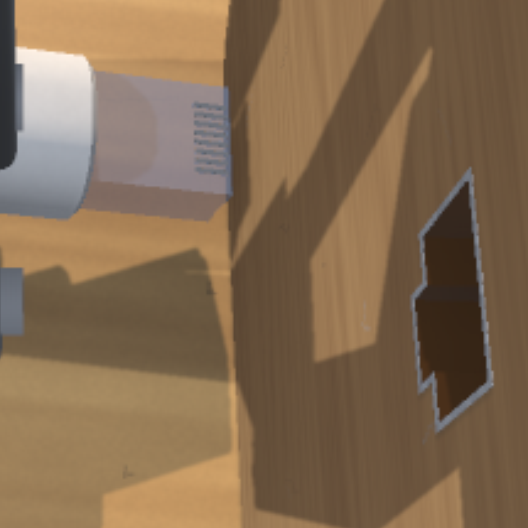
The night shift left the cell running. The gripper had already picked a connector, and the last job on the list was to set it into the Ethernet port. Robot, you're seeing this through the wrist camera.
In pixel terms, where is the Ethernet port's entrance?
(453, 303)

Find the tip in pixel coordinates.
(219, 155)

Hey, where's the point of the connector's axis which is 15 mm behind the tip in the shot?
(78, 139)

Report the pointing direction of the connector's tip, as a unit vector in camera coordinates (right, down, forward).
[0.97, 0.04, 0.24]

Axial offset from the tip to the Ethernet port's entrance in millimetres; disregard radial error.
2.7 mm

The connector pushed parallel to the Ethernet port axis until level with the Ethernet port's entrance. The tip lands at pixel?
(245, 156)

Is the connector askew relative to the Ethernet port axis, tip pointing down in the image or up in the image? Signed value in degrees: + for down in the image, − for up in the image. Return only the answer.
3.9

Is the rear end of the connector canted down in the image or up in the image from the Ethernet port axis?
Up

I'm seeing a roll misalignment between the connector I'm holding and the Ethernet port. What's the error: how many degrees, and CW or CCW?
3.8° CW

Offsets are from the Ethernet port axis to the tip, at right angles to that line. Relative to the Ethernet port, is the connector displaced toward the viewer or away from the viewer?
Away from the viewer

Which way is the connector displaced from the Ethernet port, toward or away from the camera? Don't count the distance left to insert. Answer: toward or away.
away

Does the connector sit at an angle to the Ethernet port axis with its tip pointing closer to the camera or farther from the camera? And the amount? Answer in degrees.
Farther, 9.6°

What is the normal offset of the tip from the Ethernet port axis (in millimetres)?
60.5 mm
